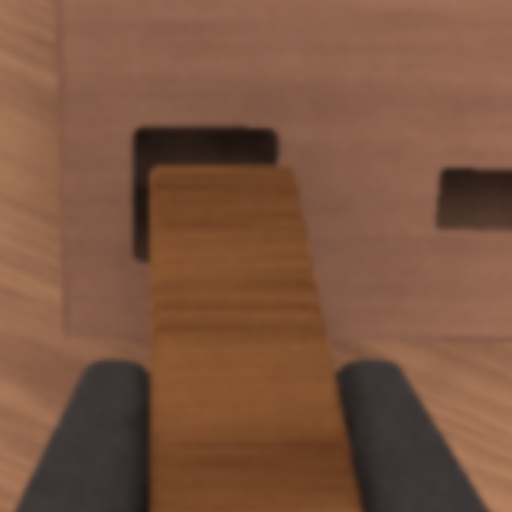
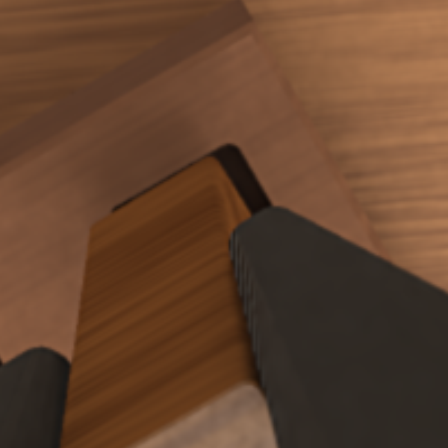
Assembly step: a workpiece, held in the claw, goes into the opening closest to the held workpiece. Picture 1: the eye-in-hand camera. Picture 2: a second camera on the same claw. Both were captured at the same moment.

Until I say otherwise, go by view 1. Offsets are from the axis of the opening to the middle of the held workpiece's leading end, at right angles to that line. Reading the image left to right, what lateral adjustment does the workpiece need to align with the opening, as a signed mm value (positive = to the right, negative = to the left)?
-1.7 mm
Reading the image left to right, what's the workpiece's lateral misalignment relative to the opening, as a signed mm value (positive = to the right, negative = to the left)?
+1.7 mm
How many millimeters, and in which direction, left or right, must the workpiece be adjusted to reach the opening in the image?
1.7 mm, left
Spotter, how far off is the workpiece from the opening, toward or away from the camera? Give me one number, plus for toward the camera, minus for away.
-1.5 mm
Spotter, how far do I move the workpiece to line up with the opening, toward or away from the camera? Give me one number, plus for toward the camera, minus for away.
+1.5 mm
